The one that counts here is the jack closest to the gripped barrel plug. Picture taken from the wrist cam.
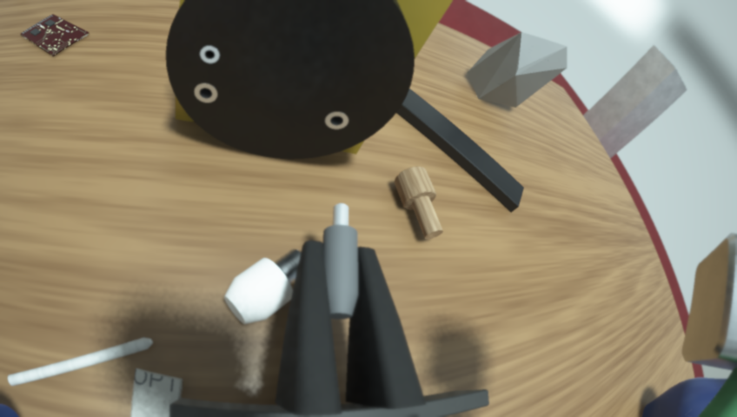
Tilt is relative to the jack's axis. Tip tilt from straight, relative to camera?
2° away from the camera.

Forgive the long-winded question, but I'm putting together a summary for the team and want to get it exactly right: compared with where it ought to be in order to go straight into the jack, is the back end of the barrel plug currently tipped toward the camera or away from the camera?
Toward

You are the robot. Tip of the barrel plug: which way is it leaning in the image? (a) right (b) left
a

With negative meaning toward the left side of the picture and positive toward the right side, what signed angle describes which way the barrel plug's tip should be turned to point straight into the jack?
-3°

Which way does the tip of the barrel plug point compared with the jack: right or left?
Right

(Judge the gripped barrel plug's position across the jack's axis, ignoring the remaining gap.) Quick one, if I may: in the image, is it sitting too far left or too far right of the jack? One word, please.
right

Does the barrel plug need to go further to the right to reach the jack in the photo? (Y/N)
N

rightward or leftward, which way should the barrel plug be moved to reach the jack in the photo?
leftward
